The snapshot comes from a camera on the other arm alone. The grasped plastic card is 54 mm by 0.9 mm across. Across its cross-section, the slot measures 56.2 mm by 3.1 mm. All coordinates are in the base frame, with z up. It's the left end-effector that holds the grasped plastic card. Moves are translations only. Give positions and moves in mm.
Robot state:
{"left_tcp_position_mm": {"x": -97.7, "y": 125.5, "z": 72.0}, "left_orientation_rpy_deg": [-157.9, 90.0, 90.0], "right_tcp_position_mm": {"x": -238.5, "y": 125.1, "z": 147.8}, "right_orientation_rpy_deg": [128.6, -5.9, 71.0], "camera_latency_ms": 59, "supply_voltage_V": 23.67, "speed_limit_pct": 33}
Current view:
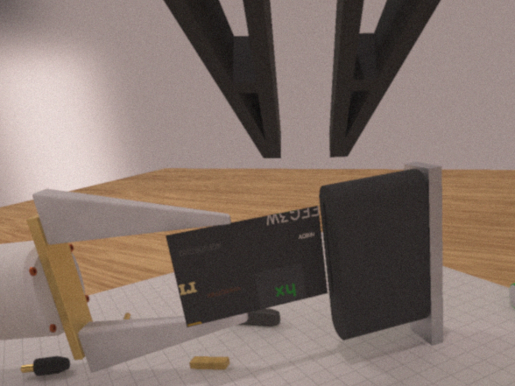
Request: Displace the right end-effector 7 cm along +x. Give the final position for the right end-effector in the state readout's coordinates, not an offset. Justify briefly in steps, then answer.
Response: Now at {"x": -238.5, "y": 125.1, "z": 147.8}
Move by {"x": 70.0, "y": 0.0, "z": 0.0}
x: -238.5 + 70.0 = -168.5
y: 125.1 + 0.0 = 125.1
z: 147.8 + 0.0 = 147.8
Answer: {"x": -168.5, "y": 125.1, "z": 147.8}
